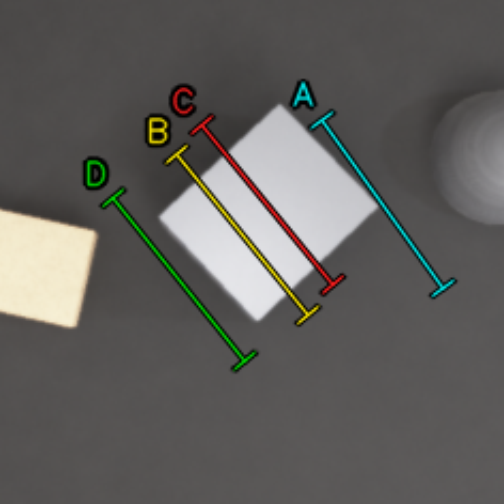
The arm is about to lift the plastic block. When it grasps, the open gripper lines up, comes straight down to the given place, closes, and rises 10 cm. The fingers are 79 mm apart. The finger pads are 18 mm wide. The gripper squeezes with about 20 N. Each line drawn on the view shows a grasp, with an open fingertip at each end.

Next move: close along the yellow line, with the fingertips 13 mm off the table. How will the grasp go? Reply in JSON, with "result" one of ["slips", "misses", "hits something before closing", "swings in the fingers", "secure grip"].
{"result": "secure grip"}
